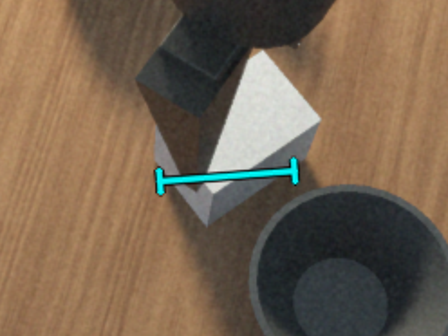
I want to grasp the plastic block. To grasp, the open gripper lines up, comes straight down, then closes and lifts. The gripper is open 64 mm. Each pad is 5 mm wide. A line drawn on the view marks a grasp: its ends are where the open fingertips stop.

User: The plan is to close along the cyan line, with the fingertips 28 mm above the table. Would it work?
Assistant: No
